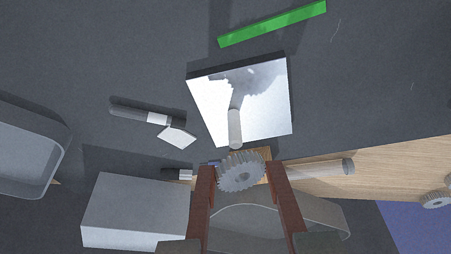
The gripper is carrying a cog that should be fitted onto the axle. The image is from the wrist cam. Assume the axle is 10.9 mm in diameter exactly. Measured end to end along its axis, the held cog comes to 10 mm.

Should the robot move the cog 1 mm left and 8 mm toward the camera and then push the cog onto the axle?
Not yet. Swing the cog's back end 15 degrees left, pivoting on its leading end. Then make that move, and slide it straight on.
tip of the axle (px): x=235, y=146
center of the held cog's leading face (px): x=238, y=167
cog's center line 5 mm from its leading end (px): x=240, y=172
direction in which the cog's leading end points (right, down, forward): [-0.29, -0.69, 0.66]
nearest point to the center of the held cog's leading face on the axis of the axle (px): x=236, y=160
